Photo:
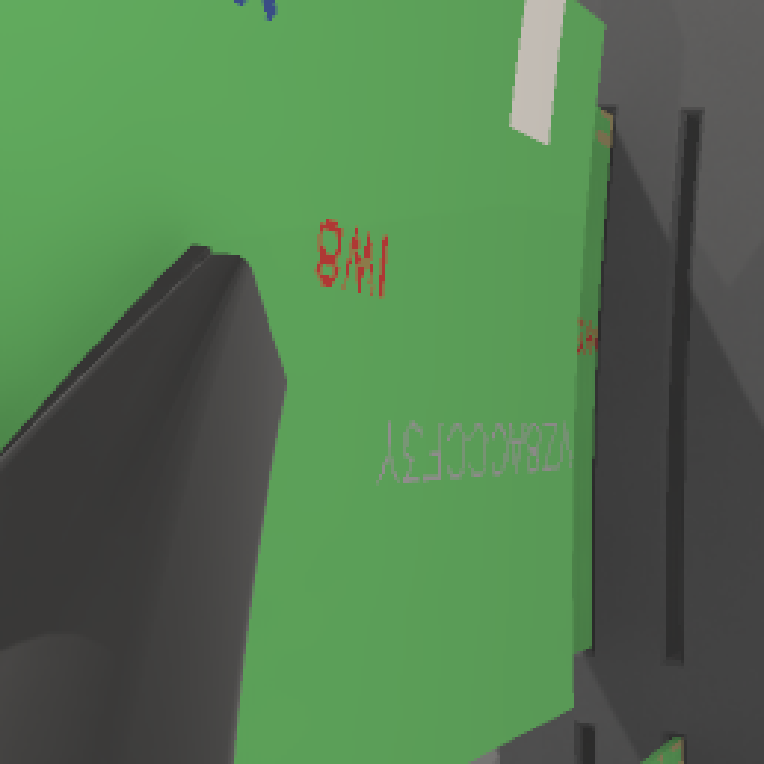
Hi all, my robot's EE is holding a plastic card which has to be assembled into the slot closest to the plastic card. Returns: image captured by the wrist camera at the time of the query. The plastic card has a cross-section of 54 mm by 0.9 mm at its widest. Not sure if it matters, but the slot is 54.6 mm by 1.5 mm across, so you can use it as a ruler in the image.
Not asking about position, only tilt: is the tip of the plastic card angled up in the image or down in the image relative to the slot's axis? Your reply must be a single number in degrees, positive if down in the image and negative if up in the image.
0.3

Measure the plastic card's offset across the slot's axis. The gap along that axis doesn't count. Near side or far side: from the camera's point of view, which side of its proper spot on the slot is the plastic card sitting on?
Near side

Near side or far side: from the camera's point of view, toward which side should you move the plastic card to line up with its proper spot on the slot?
Far side

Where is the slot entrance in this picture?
(675, 387)

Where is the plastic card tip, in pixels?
(572, 363)

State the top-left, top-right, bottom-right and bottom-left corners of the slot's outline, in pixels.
(684, 121), (698, 122), (678, 652), (665, 651)

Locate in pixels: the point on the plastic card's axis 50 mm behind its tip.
(186, 315)

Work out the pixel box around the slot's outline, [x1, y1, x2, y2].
[665, 121, 698, 652]

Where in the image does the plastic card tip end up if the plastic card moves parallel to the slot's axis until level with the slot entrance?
(685, 372)
